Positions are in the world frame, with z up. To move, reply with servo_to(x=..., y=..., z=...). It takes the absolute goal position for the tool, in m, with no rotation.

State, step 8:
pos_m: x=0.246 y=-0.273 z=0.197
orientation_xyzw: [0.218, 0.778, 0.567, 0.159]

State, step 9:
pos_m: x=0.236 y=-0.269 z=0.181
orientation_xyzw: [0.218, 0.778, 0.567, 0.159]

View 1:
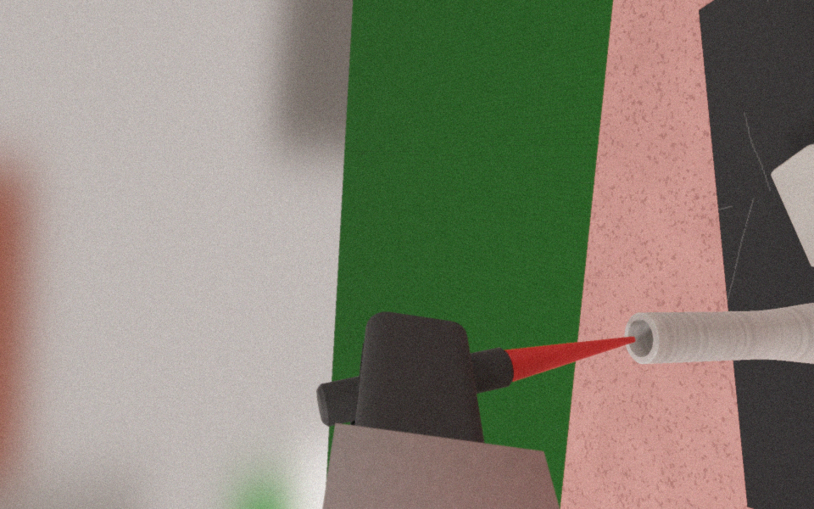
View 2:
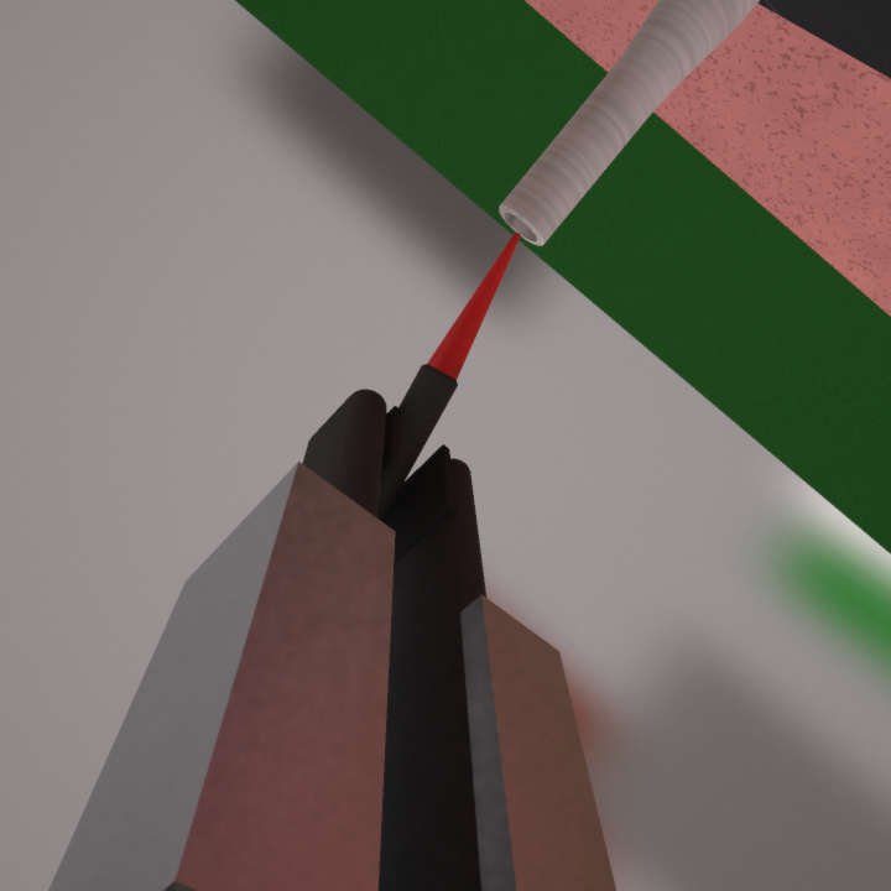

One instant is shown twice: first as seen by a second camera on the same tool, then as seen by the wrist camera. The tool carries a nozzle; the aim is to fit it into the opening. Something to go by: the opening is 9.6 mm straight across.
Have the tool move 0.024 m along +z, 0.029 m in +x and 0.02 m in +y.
servo_to(x=0.265, y=-0.249, z=0.205)
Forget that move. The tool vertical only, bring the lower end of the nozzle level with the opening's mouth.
servo_to(x=0.236, y=-0.269, z=0.180)
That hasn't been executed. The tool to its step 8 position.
servo_to(x=0.246, y=-0.273, z=0.197)
